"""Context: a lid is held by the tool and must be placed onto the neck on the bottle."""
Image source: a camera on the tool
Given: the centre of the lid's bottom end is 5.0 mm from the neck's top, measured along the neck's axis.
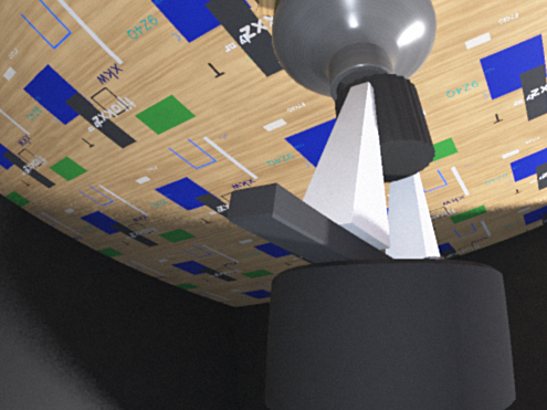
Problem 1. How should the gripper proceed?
Tilt the lid's back end 7° towards the camera, pivoting on its leading end. Move the lid 3.6 mm left and 1.3 mm towards the camera. Then push it straight on.
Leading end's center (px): [376, 100]
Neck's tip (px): [364, 90]
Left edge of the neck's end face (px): [332, 95]
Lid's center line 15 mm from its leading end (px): [384, 136]
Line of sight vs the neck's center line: 46°
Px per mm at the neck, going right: 2.8
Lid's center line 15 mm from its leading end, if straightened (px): [382, 133]
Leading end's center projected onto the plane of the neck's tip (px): [374, 90]
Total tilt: 7°
